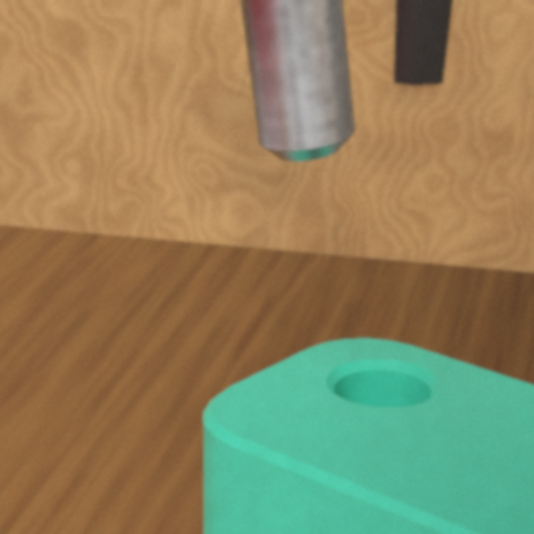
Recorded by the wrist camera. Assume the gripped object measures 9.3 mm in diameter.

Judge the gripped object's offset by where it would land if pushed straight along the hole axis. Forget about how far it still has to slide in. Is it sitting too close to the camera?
Yes
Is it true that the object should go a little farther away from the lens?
Yes
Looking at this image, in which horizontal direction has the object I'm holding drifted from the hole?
To the left.
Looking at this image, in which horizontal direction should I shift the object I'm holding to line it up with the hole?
To the right.
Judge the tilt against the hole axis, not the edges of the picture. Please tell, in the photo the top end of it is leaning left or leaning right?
left
